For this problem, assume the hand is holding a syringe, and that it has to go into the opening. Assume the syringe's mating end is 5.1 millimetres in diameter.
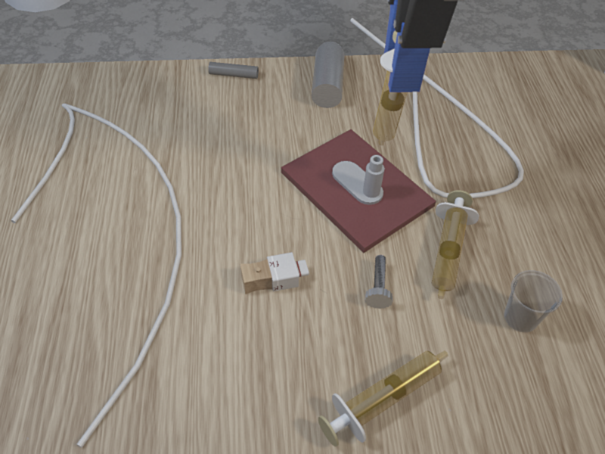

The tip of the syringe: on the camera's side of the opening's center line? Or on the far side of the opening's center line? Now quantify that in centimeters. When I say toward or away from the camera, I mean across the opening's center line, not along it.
0.40 cm to the far side
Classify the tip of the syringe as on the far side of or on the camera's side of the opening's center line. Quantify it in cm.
0.40 cm to the far side
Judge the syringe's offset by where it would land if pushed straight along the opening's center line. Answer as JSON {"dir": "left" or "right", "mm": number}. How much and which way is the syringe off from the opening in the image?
{"dir": "right", "mm": 1.1}
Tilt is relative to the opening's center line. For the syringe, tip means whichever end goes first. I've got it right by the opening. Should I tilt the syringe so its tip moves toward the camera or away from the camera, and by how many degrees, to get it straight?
Tip toward the camera, 2°
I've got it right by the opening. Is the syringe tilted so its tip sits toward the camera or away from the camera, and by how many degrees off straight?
Tip away from the camera, 2°
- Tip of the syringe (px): (381, 143)
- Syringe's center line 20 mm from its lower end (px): (386, 124)
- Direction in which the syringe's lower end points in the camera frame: [-0.08, 0.58, 0.81]
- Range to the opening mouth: 46.8 cm
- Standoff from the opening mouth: 1.28 cm
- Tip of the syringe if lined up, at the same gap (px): (379, 147)
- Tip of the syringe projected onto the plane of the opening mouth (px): (379, 155)
